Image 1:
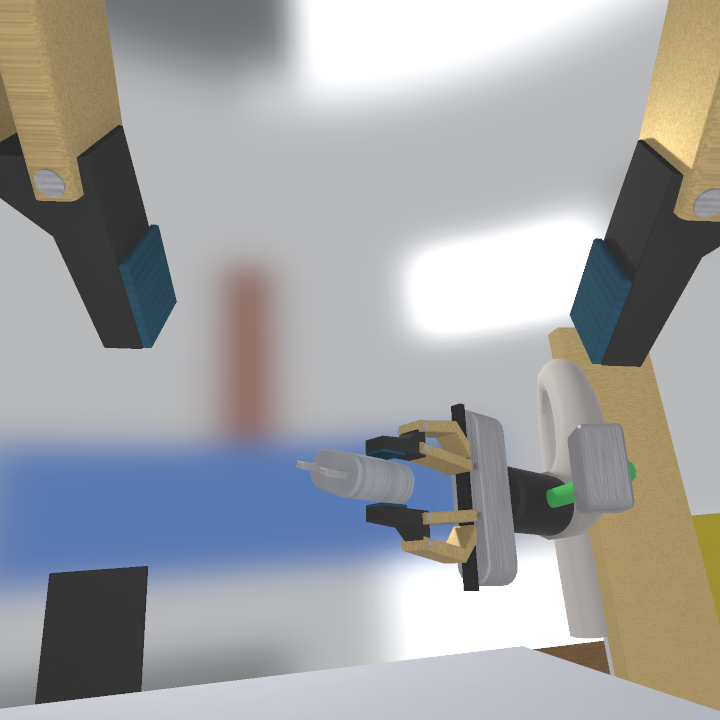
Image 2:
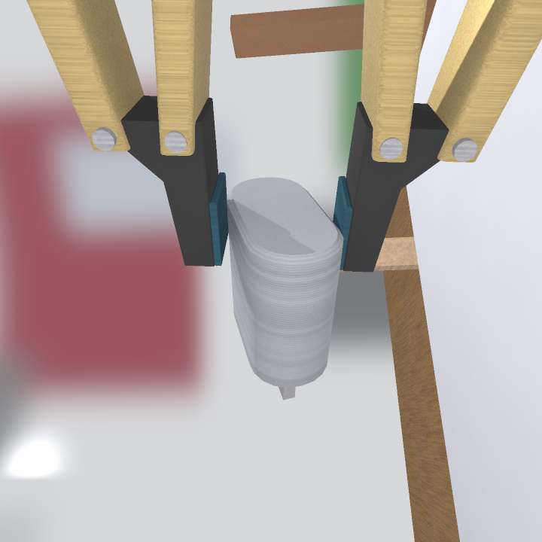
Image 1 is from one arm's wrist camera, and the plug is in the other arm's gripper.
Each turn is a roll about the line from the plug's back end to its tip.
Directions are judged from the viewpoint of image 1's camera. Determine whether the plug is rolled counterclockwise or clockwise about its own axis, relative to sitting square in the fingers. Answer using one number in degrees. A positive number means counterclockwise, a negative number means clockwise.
-18
